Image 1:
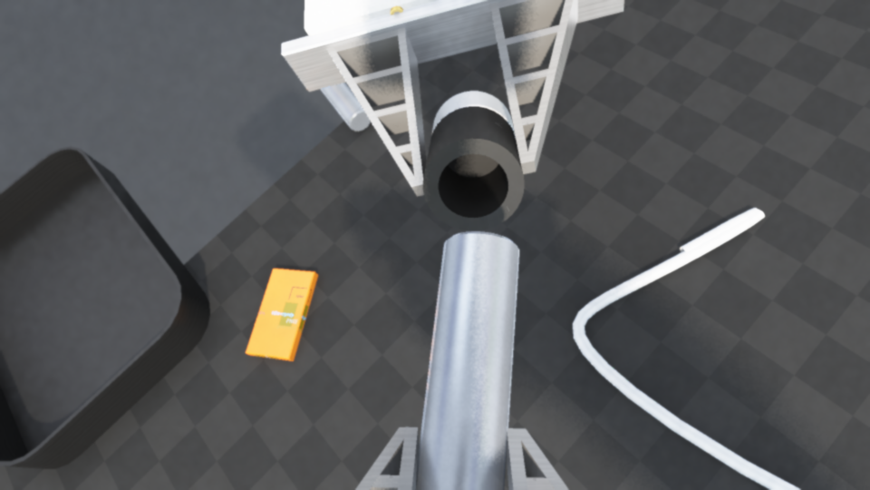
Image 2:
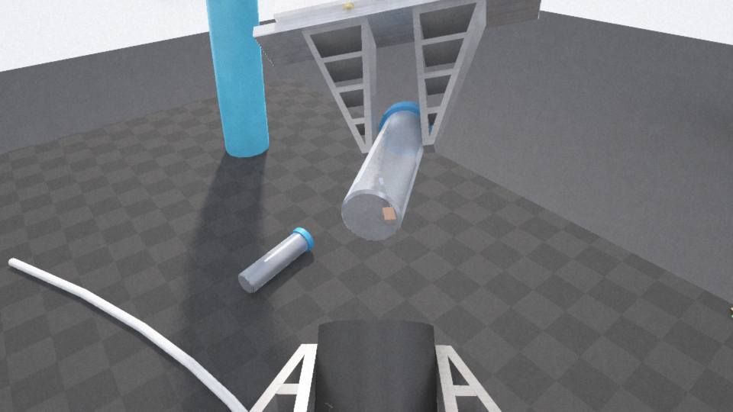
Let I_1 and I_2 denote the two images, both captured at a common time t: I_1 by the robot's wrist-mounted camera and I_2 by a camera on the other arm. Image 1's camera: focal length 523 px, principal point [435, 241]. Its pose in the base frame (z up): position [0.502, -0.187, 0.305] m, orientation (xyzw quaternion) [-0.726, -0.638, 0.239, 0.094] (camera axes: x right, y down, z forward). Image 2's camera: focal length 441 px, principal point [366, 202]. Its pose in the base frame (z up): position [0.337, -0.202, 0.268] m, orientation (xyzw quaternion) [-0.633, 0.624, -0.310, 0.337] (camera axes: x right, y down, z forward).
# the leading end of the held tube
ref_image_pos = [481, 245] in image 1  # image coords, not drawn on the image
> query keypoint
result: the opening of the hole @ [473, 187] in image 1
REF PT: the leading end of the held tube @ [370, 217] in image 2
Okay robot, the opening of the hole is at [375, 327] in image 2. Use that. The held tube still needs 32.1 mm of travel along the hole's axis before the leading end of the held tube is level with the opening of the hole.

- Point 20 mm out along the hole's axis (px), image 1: [473, 218]
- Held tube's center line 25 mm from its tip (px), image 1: [472, 343]
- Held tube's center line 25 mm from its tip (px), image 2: [386, 177]
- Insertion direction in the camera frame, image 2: [-0.01, 0.92, -0.38]
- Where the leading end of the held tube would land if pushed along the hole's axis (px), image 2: [369, 328]
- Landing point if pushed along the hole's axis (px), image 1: [479, 190]
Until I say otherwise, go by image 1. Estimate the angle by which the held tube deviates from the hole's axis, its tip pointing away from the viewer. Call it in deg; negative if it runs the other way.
-36
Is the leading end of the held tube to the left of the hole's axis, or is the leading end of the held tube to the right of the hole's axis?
Right
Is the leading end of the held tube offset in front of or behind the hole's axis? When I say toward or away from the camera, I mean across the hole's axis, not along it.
Behind
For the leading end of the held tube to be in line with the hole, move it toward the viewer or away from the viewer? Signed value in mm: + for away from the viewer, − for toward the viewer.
-1.2
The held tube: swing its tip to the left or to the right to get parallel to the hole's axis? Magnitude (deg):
6° left
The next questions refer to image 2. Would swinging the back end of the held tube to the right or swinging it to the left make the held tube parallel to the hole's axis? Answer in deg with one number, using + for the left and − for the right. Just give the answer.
13
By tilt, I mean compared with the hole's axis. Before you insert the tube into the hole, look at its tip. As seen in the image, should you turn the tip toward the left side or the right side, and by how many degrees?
The right side, 13 degrees
